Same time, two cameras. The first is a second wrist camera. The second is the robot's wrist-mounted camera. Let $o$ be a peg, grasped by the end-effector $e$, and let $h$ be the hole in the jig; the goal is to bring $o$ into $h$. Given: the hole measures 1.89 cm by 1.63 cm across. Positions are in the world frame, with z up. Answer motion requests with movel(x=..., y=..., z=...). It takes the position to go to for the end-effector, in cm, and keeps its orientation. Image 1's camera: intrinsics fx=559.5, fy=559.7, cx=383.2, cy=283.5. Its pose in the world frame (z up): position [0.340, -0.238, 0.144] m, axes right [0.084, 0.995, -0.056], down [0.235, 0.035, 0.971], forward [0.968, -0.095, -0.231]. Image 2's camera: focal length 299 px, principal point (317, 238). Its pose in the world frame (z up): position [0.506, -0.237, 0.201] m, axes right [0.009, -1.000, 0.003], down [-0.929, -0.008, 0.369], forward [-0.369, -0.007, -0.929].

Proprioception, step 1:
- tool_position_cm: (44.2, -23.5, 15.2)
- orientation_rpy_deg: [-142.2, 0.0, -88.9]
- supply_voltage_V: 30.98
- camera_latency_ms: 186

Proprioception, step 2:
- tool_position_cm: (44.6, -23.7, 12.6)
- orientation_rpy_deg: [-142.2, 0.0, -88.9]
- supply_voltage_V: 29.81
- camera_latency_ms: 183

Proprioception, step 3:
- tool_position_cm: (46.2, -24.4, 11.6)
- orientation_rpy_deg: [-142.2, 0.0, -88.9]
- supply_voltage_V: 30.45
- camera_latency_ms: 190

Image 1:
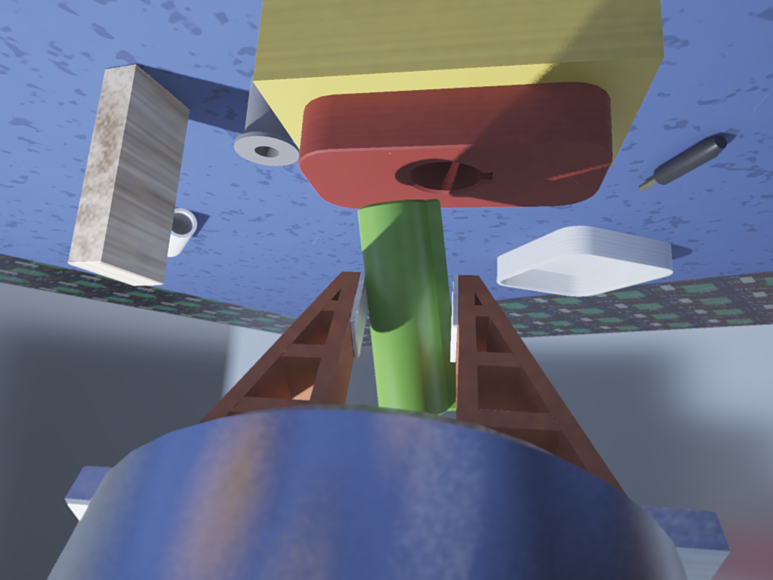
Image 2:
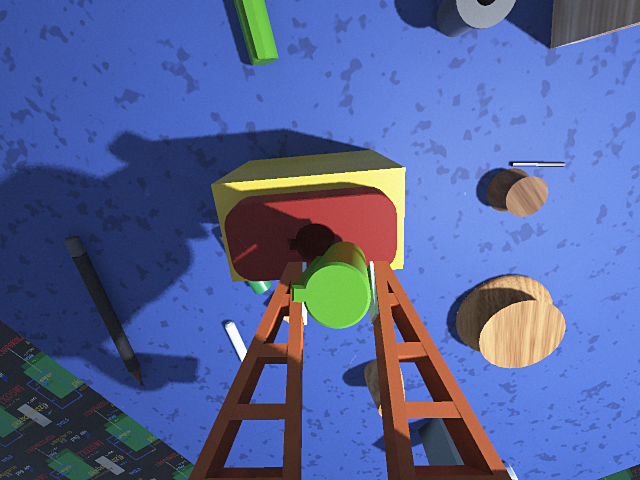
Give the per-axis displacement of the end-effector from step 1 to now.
(2.0, -0.9, -3.6)
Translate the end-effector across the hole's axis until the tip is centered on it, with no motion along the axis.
movel(x=46.6, y=-23.3, z=11.6)
